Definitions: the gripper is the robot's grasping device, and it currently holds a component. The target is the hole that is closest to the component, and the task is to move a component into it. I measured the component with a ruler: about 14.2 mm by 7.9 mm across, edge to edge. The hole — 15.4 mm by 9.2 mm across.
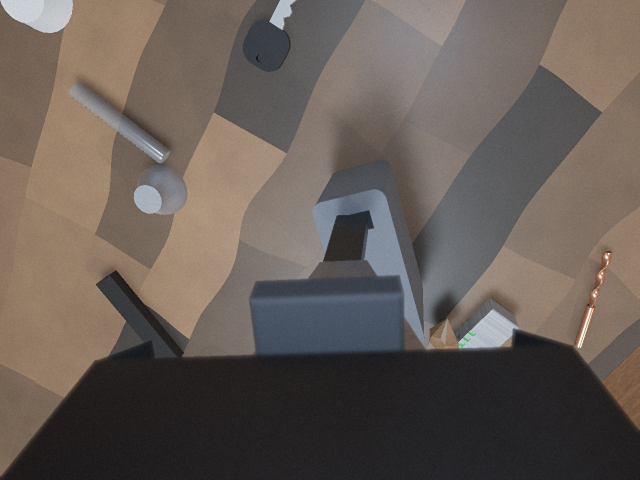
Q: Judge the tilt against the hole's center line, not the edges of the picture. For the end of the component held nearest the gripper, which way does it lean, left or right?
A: right
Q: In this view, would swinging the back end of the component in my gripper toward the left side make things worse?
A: No
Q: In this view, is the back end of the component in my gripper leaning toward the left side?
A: No
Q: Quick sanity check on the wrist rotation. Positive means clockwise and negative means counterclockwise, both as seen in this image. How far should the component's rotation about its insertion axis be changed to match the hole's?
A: -13°
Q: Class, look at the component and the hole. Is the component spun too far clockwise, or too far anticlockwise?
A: clockwise
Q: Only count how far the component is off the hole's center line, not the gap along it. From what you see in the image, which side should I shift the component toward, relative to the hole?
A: The right
